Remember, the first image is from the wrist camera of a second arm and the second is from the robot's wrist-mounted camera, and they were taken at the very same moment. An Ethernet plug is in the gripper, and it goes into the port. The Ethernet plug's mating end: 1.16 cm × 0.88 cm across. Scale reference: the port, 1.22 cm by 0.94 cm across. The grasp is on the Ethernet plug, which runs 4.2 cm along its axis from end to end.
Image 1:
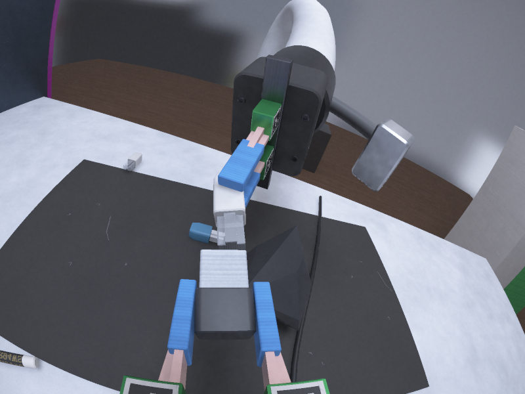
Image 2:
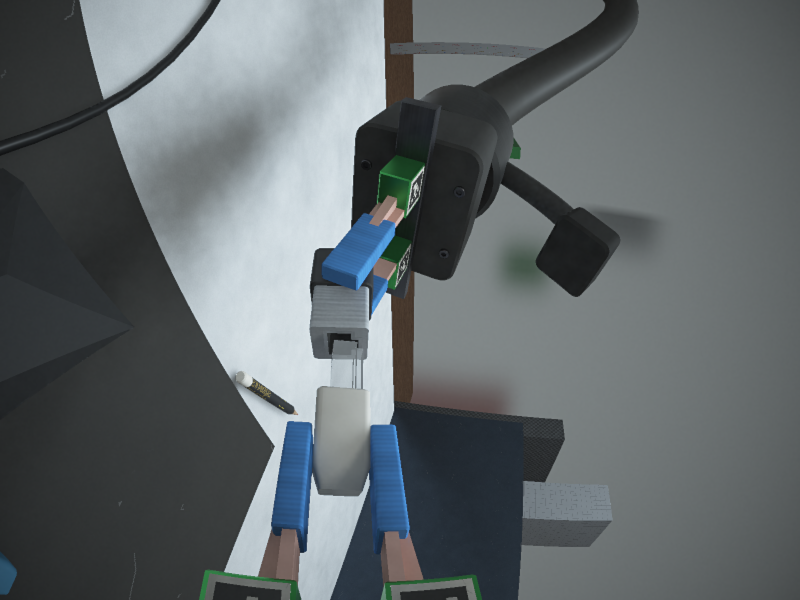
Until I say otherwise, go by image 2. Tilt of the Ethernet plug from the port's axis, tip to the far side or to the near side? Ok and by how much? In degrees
2° to the near side

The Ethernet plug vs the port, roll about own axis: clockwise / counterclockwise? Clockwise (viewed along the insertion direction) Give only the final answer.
Clockwise

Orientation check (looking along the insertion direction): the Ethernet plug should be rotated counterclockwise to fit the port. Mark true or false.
True

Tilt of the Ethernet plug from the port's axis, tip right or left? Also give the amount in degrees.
0°

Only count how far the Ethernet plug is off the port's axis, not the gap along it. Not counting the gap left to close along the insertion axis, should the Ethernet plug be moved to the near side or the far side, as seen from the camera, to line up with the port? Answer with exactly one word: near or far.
far

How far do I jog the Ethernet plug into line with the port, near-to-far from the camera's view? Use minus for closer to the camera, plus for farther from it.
+3.9 mm

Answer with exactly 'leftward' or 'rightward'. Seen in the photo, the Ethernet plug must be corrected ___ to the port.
leftward
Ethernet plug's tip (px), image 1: (231, 248)
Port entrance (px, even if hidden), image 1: (223, 259)
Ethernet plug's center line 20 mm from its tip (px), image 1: (229, 210)
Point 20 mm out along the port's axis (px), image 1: (222, 220)
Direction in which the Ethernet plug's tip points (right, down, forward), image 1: [0.11, 0.77, -0.63]
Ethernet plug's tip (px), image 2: (343, 350)
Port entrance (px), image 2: (339, 344)
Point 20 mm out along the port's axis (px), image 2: (337, 403)
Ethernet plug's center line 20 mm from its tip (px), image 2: (341, 414)
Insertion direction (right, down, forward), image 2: [-0.04, -0.77, 0.63]
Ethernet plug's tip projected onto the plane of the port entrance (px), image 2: (344, 337)
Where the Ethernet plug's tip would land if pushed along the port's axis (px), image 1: (232, 258)

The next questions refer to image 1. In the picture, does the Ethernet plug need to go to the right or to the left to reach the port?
It needs to go to the left.

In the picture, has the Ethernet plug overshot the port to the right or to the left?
It has overshot to the right.
